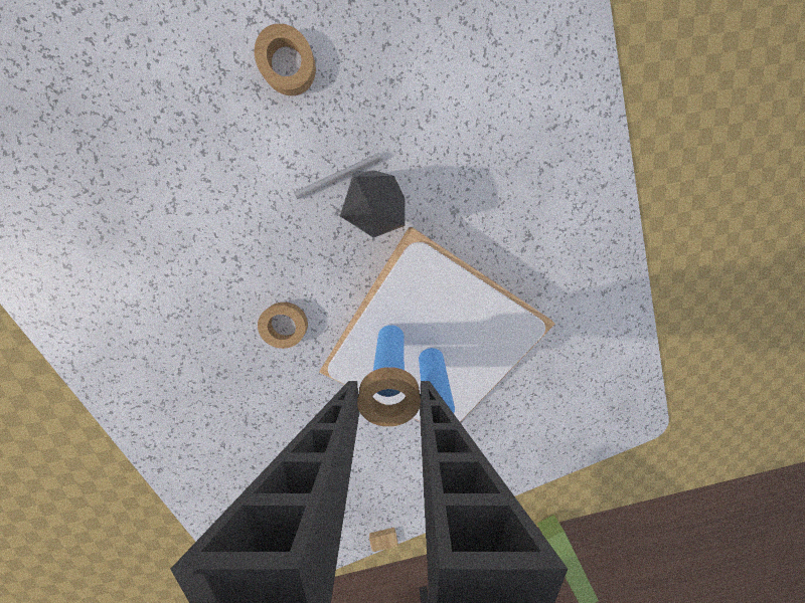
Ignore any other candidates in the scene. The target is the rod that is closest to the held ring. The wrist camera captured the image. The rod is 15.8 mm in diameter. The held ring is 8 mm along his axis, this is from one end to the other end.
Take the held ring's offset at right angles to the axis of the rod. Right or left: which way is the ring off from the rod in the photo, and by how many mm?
Right, 0.8 mm
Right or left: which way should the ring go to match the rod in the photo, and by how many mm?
Left, 0.8 mm
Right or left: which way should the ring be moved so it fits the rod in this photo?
left
